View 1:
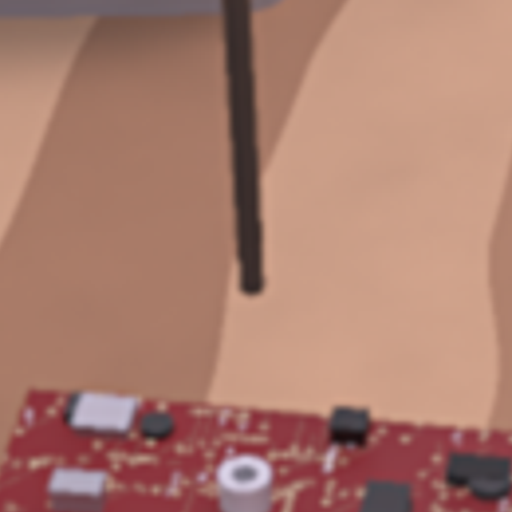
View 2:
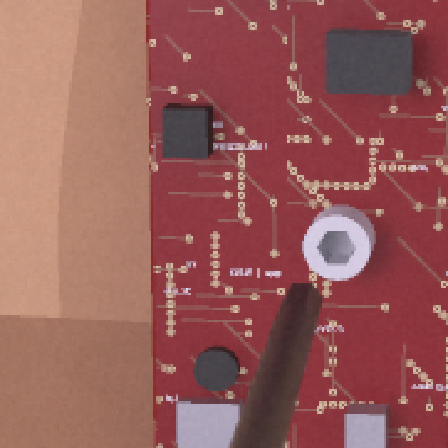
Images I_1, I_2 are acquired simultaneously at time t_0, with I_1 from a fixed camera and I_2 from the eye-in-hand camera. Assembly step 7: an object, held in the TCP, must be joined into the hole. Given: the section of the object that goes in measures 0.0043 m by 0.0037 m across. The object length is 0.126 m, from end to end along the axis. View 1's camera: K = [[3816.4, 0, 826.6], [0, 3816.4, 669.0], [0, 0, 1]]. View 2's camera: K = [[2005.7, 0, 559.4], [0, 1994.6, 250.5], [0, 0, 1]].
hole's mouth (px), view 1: (244, 474)
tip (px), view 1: (252, 289)
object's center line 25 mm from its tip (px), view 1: (245, 162)
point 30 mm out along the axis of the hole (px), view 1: (233, 326)
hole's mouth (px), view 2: (336, 247)
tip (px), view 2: (303, 299)
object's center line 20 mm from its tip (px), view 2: (287, 347)
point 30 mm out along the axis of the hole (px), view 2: (305, 310)
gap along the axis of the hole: 38.3 mm
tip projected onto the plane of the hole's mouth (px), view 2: (343, 220)
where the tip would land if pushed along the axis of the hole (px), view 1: (265, 479)

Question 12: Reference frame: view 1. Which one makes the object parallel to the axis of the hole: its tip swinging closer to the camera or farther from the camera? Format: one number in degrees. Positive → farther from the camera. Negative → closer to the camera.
-4

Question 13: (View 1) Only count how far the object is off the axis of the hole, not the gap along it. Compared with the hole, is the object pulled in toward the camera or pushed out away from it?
Pulled in

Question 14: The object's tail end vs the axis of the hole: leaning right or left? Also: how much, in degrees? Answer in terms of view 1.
0°

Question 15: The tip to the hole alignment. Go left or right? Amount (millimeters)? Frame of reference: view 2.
1.0 mm left

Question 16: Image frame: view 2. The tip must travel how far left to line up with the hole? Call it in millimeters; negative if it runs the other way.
1.0
